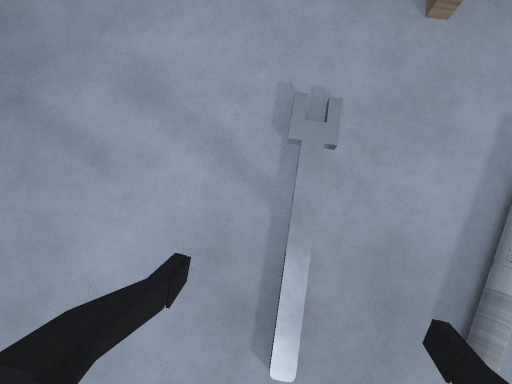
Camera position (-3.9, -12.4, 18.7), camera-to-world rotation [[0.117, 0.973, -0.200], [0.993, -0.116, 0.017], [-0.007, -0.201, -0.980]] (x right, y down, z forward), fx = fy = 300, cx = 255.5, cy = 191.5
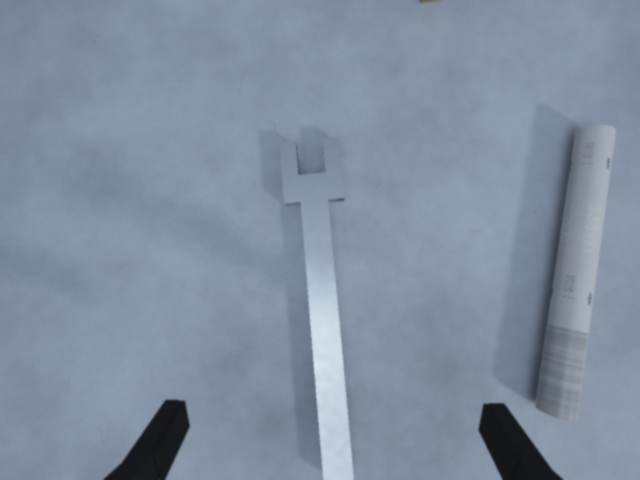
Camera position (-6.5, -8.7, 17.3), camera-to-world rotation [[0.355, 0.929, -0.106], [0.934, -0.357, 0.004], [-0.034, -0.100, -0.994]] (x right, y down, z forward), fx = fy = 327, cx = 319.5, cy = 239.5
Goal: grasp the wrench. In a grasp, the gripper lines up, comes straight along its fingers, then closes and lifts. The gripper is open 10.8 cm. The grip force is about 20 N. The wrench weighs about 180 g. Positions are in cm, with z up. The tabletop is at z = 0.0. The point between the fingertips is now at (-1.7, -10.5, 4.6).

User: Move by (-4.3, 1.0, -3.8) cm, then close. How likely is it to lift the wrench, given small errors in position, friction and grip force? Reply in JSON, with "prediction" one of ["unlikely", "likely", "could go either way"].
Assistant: {"prediction": "could go either way"}
